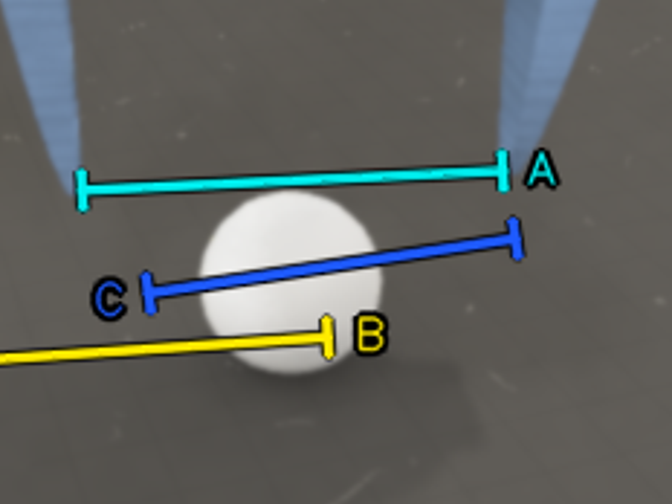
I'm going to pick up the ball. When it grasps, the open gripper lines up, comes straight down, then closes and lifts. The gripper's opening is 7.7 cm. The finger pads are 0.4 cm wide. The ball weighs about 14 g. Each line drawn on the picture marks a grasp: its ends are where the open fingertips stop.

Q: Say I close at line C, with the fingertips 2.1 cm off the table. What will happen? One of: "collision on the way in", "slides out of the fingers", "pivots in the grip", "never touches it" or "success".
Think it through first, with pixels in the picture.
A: Open fingertips: [148, 293] and [515, 238]
Way in: clear.
The fingers overlap it by 1.4 cm from their tips.
Width at the pads: 3.4 cm
Once gripped, the pads press on it about 15° from head-on.
Weight: about 14 g
Center of mass: [290, 282], 0.2 cm horizontally from the middle of where it's gripped
The pads can hold that.
Answer: success
